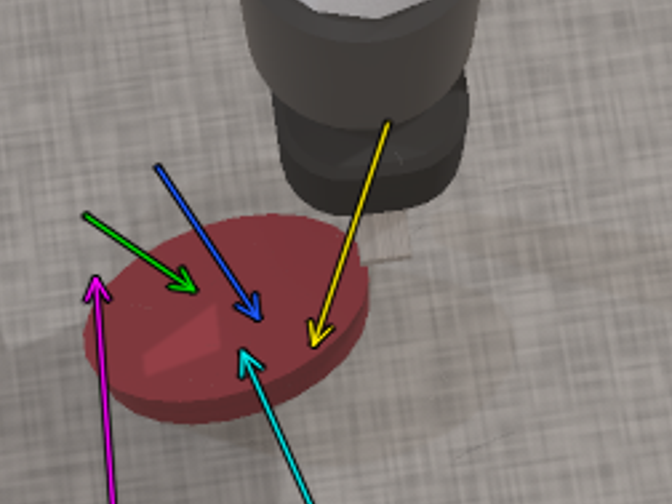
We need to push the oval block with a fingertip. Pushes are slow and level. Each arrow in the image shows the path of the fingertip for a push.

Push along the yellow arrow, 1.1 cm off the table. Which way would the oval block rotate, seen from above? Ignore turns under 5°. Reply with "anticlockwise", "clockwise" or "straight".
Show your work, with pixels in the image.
The push goes from (388, 122) to (313, 344).
In the image, it goes mostly down.
The center of mass is at (231, 321). Projected to the push's height, it's at (233, 328).
The push's line passes right of the center of mass.
Pushing down, right of the center of mass, turns it clockwise.
Answer: clockwise
